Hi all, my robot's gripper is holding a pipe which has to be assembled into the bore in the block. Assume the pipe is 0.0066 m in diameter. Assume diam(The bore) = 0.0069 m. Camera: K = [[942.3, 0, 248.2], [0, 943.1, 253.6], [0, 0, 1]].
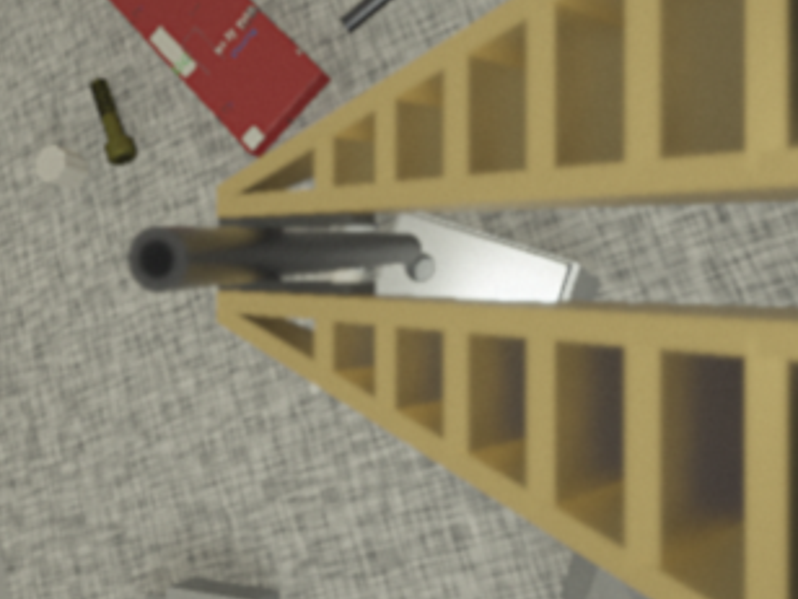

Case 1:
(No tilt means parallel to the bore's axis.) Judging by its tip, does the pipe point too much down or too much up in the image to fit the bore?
up
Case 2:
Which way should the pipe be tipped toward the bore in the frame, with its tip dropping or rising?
dropping
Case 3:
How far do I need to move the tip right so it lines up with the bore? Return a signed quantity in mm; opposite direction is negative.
0
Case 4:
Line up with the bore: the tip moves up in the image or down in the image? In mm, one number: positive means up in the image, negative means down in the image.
-2
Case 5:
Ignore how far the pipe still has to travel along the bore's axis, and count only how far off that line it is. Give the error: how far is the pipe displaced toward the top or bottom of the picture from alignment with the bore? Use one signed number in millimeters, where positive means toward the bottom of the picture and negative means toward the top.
-2 mm
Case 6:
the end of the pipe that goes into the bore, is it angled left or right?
right
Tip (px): (406, 247)
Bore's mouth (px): (419, 266)
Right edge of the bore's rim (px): (433, 266)
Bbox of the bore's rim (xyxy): [404, 252, 433, 281]
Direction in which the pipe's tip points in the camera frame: [0.36, -0.02, 0.93]
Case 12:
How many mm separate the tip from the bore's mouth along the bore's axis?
Hard to tell when looking along the axis: probably 10 to 34 mm. A side view would settle it.
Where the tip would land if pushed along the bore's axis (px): (420, 256)
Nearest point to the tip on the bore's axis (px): (405, 259)
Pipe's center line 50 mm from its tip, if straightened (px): (369, 223)
